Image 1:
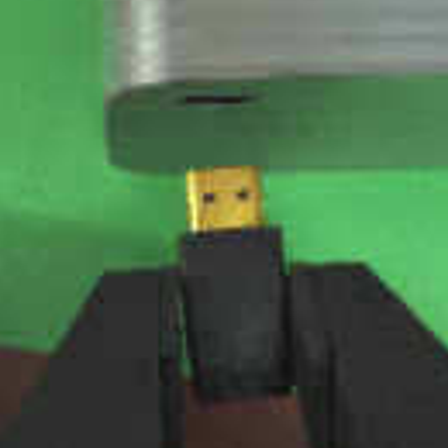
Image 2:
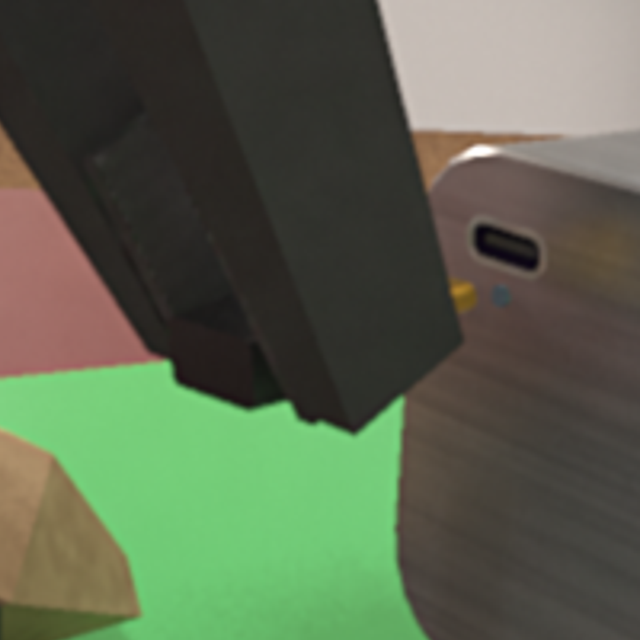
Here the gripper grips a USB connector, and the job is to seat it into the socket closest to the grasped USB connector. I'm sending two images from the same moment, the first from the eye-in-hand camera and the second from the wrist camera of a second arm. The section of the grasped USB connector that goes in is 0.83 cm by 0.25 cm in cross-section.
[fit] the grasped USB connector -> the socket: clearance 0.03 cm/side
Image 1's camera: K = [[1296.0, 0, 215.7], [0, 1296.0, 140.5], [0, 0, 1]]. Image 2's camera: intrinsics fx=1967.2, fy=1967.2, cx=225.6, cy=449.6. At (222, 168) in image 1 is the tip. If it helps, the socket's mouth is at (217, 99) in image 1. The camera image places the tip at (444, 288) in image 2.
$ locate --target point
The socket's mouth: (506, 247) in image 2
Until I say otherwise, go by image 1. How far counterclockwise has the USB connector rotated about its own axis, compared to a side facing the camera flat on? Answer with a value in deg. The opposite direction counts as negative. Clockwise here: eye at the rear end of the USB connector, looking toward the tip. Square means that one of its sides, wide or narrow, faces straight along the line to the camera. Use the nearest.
-3

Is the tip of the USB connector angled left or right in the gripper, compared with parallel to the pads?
Left

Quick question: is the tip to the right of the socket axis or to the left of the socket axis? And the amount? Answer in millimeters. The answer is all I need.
Right, 0.2 mm

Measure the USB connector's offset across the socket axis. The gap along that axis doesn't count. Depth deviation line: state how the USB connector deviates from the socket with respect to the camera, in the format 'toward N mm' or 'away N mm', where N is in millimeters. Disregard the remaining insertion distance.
away 2.7 mm

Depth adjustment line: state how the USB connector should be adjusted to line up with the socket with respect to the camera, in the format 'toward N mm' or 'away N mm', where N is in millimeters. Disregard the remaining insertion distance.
toward 2.7 mm

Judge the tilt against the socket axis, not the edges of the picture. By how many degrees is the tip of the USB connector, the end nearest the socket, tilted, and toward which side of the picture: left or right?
3° to the left

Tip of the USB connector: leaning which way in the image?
Left

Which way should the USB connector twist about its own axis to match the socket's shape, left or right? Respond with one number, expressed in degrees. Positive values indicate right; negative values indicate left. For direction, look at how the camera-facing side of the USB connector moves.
3

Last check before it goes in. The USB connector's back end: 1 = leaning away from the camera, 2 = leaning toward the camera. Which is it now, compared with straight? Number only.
1

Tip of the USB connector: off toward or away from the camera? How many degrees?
Toward, 5°
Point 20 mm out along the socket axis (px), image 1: (224, 281)
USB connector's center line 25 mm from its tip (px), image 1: (244, 396)
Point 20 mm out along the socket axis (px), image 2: (322, 276)
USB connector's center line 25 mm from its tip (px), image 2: (212, 362)
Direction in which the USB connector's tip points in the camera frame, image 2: [0.78, -0.28, 0.56]
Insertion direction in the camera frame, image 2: [0.82, -0.17, 0.54]
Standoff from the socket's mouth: 7.1 mm
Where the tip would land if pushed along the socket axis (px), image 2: (506, 277)
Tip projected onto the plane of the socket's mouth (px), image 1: (219, 105)
